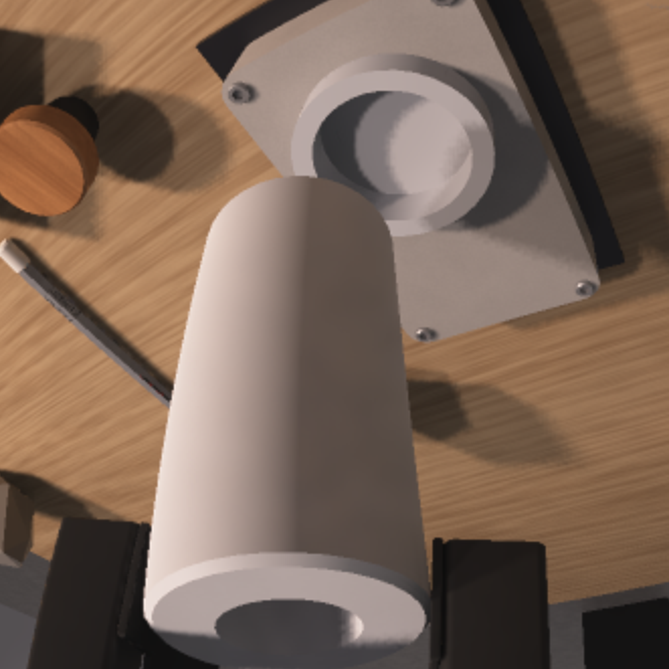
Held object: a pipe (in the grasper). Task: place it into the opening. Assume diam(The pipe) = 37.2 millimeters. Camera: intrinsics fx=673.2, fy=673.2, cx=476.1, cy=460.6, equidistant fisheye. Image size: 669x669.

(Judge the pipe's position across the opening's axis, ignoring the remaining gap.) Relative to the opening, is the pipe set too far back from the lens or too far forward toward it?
Too far forward toward the lens, 3.3 mm.
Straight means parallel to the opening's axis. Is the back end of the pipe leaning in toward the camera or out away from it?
toward
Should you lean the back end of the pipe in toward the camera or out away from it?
away
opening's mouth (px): [391, 159]
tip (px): [299, 257]
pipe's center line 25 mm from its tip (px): [293, 345]
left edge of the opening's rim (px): [313, 144]
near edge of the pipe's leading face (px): [311, 176]
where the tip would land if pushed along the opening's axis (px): [333, 137]
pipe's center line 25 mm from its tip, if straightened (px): [275, 355]
